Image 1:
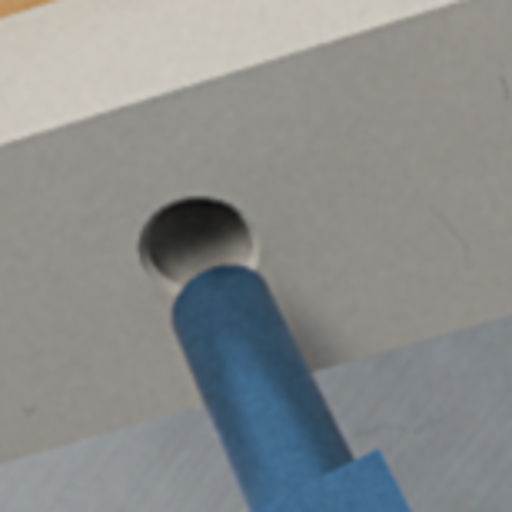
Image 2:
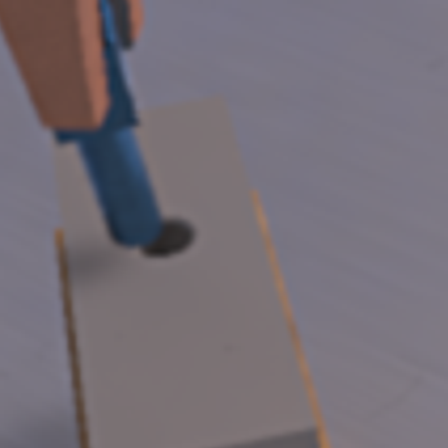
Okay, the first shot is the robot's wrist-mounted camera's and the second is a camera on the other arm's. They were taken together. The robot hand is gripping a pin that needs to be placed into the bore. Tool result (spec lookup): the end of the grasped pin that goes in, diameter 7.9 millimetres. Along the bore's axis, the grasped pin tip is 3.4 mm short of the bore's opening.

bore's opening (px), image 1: (199,248)
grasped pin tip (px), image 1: (221,309)
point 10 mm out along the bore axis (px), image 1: (195,330)
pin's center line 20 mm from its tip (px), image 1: (301,485)
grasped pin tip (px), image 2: (135,225)
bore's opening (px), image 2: (163,237)
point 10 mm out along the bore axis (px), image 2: (152,179)
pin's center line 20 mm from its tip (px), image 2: (103,133)
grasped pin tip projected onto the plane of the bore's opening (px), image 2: (139,244)
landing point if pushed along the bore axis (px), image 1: (222,282)

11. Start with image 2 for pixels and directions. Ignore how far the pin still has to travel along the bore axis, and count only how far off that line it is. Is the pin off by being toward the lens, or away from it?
Toward the lens, 0.6 mm.

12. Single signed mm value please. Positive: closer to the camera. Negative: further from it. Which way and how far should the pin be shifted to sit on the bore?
-0.6

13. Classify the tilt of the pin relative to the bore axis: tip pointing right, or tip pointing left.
right

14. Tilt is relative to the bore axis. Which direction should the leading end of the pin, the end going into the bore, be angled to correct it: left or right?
left

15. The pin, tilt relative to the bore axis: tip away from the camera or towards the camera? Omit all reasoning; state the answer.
away
